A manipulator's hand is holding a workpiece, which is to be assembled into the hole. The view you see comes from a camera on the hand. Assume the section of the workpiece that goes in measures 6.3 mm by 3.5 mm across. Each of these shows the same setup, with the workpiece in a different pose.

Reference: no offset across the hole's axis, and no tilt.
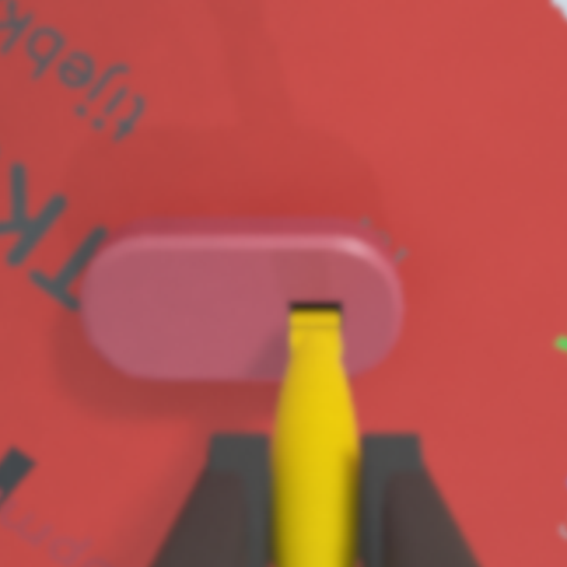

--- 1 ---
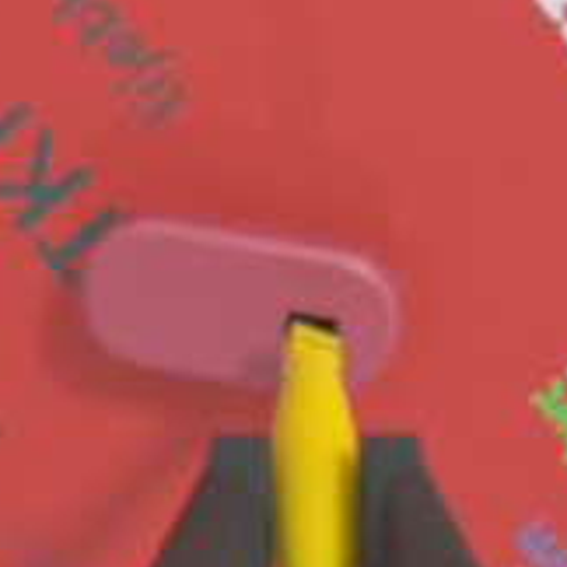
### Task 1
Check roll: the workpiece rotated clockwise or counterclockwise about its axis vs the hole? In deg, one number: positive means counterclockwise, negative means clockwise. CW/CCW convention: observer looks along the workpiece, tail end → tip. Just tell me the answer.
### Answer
-10.7

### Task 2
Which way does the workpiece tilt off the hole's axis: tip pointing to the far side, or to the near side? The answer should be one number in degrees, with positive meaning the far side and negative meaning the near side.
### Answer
0.0

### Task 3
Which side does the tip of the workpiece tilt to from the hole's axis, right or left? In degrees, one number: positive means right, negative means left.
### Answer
0.0

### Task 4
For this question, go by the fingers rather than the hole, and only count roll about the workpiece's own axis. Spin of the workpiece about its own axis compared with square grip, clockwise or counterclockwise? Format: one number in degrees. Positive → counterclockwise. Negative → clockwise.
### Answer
-21.5

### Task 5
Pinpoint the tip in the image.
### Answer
(311, 341)

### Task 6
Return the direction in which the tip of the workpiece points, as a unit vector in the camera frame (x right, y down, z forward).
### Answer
[-0.01, -0.34, 0.94]

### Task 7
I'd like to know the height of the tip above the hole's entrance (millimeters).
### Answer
4.4 mm
